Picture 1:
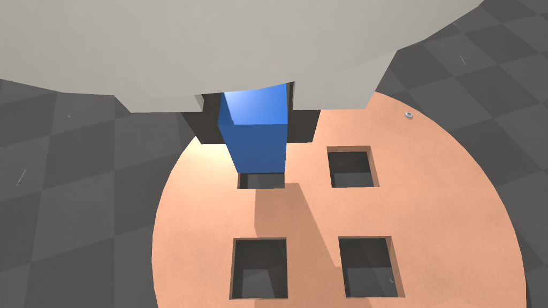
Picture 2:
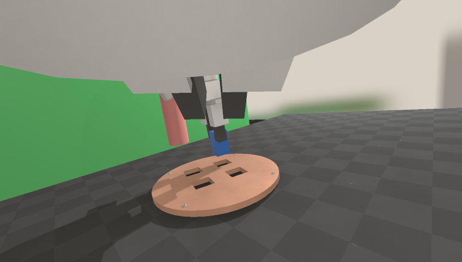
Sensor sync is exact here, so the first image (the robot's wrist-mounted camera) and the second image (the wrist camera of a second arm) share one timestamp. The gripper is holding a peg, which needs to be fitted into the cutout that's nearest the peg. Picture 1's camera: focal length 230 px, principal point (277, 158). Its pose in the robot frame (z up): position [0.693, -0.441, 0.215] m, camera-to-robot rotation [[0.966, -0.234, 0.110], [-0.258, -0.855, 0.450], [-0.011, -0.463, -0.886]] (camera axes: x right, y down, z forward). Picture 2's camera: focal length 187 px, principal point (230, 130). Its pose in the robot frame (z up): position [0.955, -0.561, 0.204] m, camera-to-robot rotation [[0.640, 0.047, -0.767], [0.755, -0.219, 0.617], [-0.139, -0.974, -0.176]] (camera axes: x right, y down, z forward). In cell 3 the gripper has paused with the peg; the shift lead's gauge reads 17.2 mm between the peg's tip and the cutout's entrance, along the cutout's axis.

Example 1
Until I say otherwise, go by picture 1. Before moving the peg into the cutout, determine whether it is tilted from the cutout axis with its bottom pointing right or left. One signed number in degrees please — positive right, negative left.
0
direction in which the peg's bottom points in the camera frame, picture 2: [0.15, 0.97, 0.18]

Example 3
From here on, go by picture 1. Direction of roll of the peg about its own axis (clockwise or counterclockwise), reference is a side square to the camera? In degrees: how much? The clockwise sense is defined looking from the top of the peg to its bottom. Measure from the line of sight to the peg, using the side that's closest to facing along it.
clockwise, 8°
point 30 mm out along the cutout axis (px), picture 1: (256, 139)
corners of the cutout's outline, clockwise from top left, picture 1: (240, 147), (283, 146), (285, 188), (237, 189)

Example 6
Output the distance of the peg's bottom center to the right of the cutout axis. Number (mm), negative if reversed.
1

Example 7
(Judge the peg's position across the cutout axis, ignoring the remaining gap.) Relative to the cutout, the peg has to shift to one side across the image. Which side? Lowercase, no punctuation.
left
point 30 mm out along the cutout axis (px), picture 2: (219, 146)
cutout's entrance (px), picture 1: (261, 167)
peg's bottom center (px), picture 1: (261, 151)
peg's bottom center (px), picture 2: (221, 153)
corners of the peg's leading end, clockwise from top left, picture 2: (212, 153), (224, 150), (230, 153), (217, 156)

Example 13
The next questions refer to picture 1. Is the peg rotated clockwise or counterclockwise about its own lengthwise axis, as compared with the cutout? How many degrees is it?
0°

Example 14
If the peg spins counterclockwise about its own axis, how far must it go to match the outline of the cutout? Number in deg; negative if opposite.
0
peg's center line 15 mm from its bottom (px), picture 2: (219, 145)
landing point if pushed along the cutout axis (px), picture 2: (222, 162)
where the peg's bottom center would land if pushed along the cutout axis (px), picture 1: (263, 166)
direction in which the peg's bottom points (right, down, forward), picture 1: [0.01, 0.45, 0.89]
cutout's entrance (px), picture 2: (222, 162)

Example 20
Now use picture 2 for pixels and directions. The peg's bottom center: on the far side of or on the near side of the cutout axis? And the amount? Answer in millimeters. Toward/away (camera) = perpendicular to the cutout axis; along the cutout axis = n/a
near side, 1 mm

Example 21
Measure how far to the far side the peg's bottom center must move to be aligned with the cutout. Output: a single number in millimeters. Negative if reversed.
1
